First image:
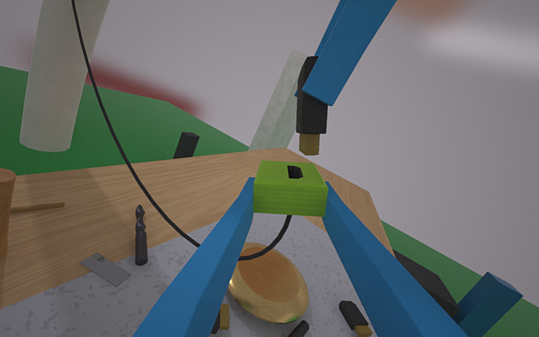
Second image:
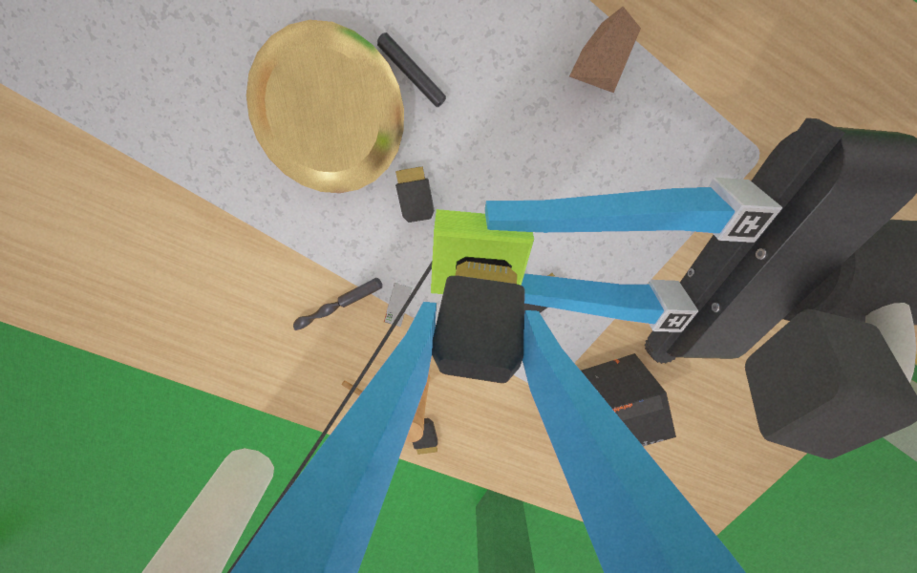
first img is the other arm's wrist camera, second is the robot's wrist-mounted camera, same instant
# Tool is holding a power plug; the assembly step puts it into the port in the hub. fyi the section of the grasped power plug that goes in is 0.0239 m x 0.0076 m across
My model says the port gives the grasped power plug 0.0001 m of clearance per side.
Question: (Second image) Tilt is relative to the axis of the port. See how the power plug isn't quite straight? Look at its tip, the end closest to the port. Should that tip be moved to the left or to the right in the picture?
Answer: Left
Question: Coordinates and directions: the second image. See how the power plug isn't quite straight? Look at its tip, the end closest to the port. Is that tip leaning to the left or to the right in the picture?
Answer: Right
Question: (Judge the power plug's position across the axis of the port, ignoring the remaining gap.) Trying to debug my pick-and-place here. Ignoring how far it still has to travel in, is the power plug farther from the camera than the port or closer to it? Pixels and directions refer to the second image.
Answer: Closer
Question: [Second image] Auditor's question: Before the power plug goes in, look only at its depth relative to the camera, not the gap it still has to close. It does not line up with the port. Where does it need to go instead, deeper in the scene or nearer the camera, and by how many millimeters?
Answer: Deeper in the scene, 6.5 mm
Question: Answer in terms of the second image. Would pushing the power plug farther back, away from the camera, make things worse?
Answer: No
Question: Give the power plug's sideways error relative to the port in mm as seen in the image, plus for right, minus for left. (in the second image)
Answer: +1.0 mm
